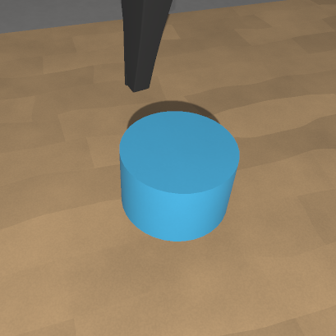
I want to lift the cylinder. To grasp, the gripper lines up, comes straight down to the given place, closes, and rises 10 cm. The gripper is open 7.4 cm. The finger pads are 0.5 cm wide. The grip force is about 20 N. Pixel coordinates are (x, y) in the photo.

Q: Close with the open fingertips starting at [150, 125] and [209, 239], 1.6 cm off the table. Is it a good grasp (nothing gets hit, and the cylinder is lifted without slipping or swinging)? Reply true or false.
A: true
